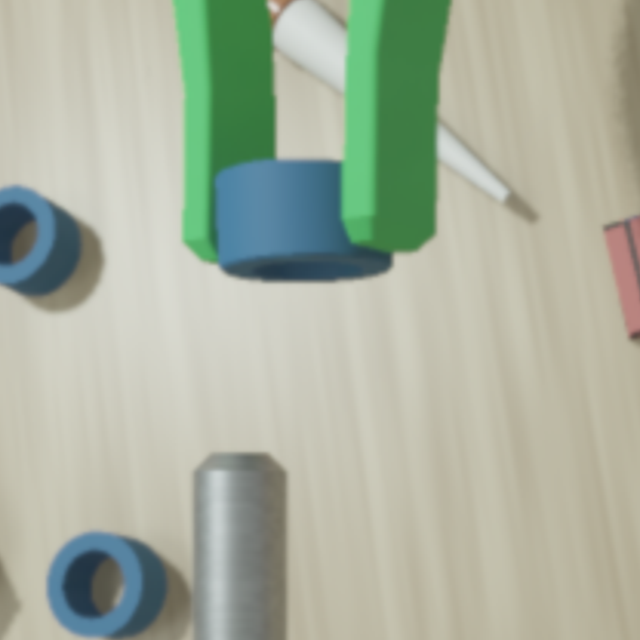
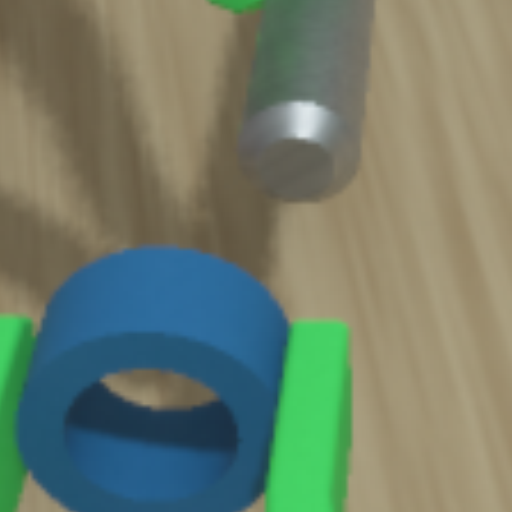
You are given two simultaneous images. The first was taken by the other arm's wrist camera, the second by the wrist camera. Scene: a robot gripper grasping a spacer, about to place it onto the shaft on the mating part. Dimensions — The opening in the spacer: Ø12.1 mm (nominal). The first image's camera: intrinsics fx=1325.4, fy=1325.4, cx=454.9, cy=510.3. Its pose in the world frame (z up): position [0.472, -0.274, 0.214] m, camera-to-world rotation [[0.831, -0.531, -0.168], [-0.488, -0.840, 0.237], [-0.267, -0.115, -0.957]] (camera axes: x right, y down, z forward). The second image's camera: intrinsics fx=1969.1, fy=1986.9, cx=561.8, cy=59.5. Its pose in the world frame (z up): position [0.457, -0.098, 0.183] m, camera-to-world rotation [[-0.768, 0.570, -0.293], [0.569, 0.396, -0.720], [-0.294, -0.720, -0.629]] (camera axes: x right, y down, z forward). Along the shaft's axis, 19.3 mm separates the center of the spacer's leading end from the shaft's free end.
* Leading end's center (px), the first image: (307, 270)
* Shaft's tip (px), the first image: (240, 452)
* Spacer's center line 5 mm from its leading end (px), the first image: (305, 223)
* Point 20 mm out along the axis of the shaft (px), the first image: (239, 269)
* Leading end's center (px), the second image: (167, 346)
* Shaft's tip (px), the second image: (296, 168)
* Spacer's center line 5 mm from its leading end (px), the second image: (159, 391)
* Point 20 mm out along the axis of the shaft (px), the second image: (273, 331)
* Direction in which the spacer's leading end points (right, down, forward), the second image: [-0.05, -0.52, 0.85]
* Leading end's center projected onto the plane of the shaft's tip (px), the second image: (200, 188)
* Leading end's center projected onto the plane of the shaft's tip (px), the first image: (307, 451)
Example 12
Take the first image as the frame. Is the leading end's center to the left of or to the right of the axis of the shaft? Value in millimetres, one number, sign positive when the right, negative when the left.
7.2
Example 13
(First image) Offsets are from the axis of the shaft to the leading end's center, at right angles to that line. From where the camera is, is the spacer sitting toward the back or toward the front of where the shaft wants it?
front
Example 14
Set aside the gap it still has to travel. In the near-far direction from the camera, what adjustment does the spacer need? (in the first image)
Move it farther from the camera.
